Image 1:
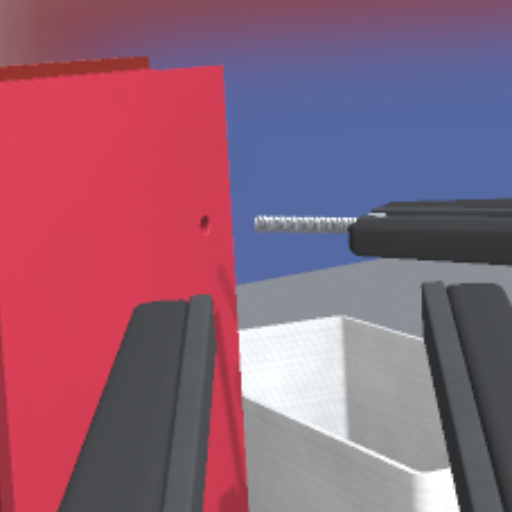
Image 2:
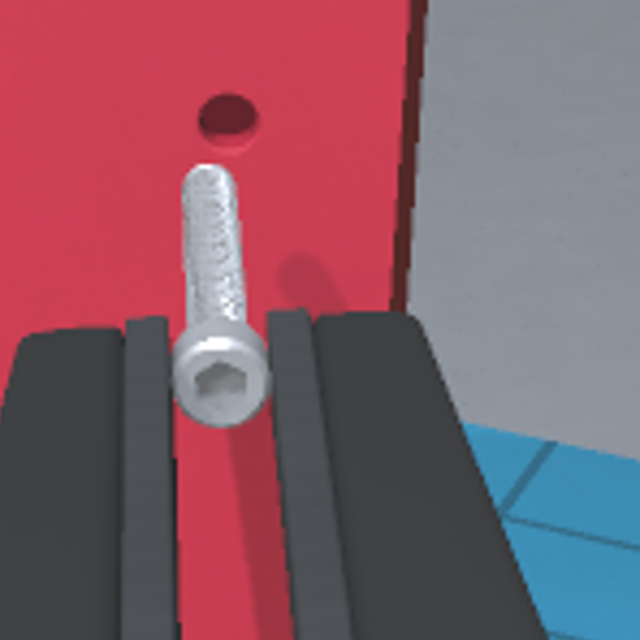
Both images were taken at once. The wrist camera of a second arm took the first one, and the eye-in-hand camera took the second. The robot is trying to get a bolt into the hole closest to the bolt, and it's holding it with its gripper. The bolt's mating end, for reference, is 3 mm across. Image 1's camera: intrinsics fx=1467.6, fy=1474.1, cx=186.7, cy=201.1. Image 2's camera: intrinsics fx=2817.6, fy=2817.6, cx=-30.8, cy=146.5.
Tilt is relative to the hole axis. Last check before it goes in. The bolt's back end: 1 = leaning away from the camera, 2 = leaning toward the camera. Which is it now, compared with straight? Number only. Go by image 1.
1
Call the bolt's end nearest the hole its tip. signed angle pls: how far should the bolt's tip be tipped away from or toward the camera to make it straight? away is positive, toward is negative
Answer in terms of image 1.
+2°
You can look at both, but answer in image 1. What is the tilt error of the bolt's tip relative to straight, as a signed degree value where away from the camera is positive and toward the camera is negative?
-2°
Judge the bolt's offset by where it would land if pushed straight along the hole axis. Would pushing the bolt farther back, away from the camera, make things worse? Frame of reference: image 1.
No
